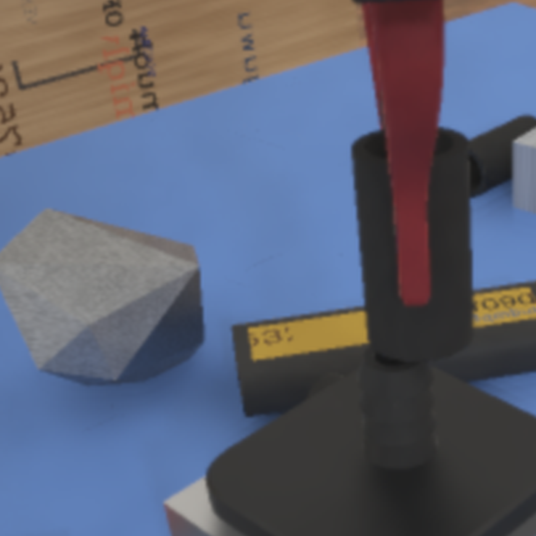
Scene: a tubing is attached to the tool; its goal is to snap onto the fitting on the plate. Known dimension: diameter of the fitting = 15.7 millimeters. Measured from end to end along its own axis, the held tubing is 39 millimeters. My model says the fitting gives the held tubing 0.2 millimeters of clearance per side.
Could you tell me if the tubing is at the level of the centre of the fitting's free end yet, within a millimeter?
No
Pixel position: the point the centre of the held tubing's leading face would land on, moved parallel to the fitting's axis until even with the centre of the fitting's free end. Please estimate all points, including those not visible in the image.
(421, 352)
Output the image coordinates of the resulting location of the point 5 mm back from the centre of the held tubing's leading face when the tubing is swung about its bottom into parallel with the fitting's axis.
(419, 314)
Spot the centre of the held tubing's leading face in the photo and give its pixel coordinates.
(420, 336)
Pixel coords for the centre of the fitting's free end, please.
(393, 354)
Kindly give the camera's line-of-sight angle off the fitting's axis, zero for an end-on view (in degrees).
57°
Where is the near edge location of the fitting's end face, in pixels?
(394, 372)
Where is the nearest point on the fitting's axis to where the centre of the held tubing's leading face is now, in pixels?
(392, 338)
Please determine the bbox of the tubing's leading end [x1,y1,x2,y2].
[367, 311, 474, 362]
